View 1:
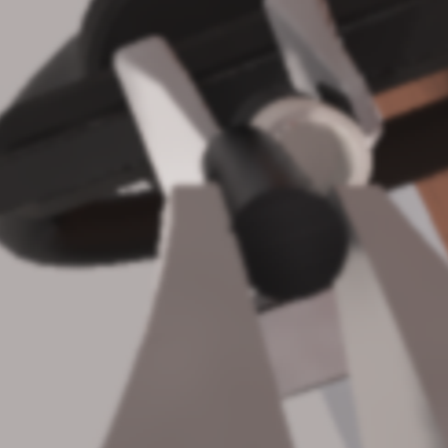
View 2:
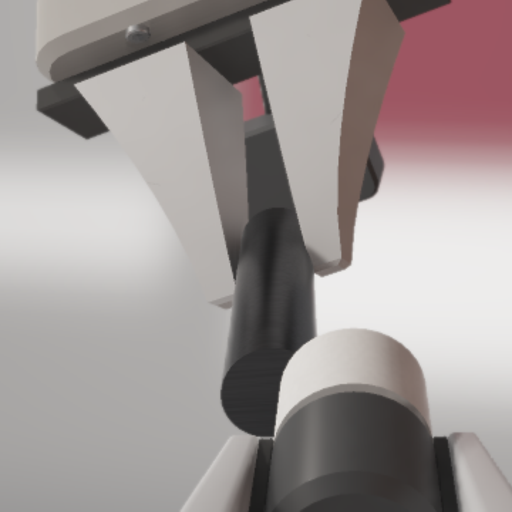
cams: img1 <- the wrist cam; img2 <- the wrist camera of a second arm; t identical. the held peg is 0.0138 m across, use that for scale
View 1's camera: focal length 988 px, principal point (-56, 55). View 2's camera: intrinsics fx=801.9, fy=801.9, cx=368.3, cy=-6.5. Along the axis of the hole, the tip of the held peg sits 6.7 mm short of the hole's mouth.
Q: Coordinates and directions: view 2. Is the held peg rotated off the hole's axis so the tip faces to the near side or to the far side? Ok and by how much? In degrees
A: near side, 3°
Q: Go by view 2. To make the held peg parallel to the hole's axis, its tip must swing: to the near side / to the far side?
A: far side
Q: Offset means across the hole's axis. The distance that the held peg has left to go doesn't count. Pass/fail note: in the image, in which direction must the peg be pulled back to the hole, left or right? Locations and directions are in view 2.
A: Right
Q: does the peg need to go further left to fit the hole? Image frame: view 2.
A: no
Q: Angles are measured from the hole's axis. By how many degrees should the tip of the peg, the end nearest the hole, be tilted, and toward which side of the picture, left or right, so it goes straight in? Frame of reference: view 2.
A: 4° to the left
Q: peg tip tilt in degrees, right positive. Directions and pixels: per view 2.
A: 4
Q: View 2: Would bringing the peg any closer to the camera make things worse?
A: No
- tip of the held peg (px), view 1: (243, 166)
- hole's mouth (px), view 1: (312, 163)
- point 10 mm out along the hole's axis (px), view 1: (329, 177)
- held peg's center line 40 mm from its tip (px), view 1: (281, 233)
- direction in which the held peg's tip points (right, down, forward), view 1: [0.18, -0.10, 0.98]
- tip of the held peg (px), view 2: (270, 393)
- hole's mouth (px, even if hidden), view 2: (353, 392)
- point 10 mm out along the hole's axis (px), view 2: (353, 342)
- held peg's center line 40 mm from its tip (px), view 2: (276, 253)
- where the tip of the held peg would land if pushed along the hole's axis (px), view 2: (265, 429)
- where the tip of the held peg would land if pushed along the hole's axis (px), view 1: (235, 157)
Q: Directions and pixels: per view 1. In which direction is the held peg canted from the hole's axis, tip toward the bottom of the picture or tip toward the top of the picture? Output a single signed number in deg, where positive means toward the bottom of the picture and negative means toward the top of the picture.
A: 1
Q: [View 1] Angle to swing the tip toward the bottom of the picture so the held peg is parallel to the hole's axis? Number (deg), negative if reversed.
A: -1
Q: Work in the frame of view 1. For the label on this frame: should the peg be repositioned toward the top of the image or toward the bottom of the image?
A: Bottom
